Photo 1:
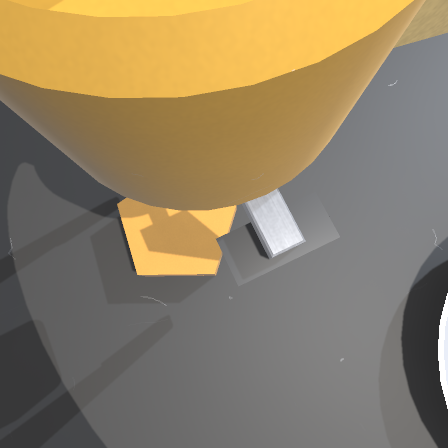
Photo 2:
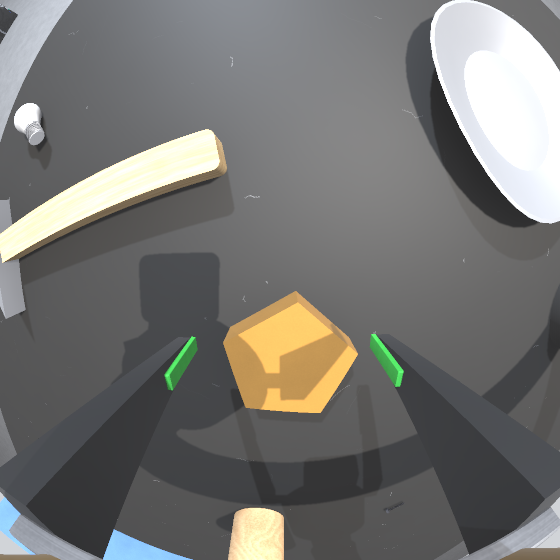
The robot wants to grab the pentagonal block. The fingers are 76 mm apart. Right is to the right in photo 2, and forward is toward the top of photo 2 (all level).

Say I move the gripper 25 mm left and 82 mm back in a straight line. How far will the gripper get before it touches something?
All the way
